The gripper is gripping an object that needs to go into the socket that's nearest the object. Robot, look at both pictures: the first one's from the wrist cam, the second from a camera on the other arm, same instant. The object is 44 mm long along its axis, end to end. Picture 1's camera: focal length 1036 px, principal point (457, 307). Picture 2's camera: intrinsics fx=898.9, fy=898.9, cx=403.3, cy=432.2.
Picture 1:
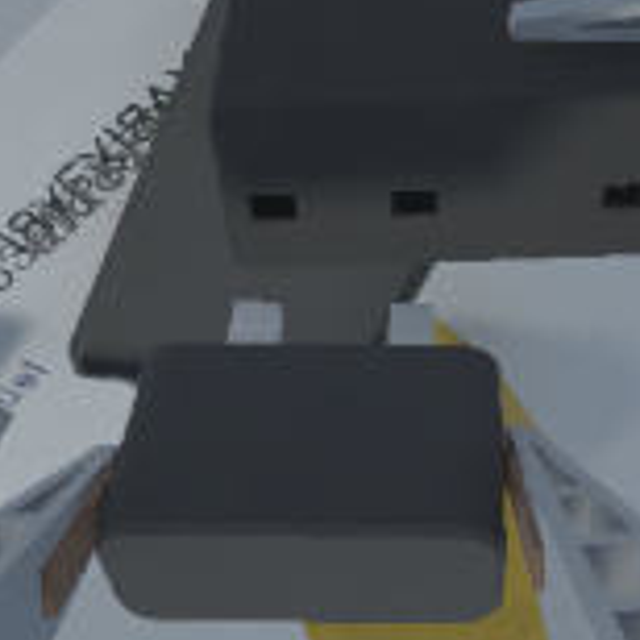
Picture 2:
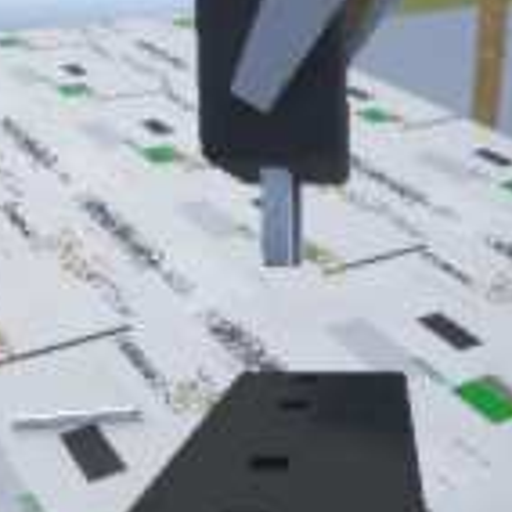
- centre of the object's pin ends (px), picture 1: (336, 310)
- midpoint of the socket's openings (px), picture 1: (344, 206)
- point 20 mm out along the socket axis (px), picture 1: (342, 295)
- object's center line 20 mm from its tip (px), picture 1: (323, 419)
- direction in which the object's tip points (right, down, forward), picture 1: [0.00, -0.71, 0.71]
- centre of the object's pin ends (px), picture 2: (285, 267)
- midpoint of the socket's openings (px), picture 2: (300, 389)
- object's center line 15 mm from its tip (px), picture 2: (283, 175)
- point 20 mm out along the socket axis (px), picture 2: (298, 272)
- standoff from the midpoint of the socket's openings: 20.8 mm
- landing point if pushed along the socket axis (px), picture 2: (288, 388)
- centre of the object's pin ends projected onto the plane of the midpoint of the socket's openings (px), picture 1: (338, 217)

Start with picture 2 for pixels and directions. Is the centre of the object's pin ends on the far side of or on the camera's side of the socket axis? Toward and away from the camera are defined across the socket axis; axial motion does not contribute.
far side

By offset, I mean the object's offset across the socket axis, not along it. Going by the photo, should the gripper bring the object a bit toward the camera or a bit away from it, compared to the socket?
A bit toward the camera, 1.2 mm.

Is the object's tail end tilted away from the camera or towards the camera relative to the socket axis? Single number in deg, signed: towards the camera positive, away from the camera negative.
-4

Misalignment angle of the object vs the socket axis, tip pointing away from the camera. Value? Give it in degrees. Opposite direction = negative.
-4

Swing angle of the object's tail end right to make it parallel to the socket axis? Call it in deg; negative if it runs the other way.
0
